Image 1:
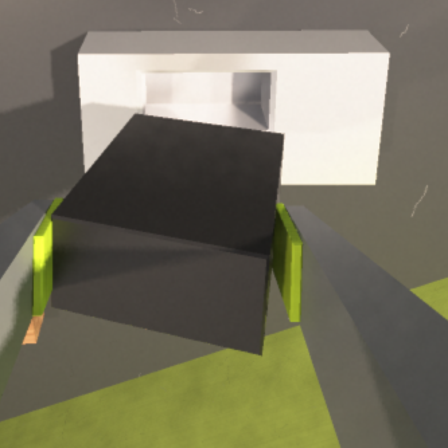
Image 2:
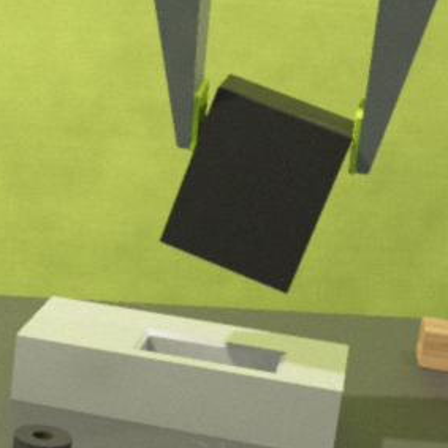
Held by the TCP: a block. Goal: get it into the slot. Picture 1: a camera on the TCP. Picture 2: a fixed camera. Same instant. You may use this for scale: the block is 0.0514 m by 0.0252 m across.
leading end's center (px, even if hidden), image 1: (206, 156)
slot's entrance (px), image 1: (206, 104)
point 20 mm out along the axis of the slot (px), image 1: (208, 129)
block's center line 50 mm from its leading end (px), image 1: (169, 245)
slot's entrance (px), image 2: (210, 350)
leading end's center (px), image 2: (227, 258)
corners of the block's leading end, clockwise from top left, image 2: (173, 224), (294, 273), (285, 293), (160, 242)
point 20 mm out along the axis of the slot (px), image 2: (217, 301)
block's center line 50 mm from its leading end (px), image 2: (275, 140)
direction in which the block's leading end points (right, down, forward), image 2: [-0.28, 0.88, 0.38]
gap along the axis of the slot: 37.6 mm
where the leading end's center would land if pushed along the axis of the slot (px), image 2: (215, 351)
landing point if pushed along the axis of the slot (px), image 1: (201, 104)

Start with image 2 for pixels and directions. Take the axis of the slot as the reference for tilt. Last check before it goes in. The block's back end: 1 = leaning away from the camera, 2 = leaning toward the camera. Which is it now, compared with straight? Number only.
2

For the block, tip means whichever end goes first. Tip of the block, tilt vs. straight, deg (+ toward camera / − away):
-7°

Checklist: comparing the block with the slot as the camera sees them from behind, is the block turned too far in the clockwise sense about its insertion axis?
Yes

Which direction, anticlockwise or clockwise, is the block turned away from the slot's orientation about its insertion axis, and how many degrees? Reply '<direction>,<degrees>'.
clockwise,2

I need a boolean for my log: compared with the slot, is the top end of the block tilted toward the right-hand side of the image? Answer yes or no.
yes

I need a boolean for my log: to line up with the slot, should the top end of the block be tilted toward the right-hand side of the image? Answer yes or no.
no

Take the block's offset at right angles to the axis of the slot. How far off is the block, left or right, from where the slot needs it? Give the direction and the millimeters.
1.9 mm right

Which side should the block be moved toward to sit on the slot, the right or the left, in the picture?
left

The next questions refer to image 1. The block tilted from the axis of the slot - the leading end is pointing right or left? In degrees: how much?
right, 13°
